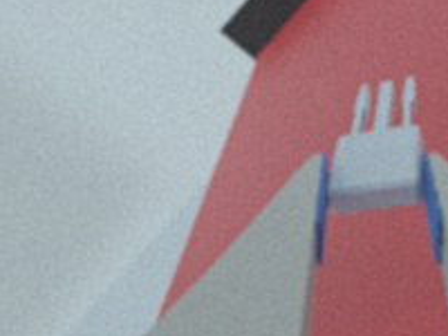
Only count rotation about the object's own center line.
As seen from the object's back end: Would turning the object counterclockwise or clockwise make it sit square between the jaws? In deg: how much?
clockwise, 14°
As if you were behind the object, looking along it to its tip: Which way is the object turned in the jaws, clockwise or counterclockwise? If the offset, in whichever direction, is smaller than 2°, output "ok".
counterclockwise
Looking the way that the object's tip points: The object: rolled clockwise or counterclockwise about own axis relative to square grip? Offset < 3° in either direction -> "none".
counterclockwise
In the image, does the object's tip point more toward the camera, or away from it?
away
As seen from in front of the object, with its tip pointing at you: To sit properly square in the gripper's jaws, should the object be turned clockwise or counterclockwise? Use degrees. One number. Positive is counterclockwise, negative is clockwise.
14
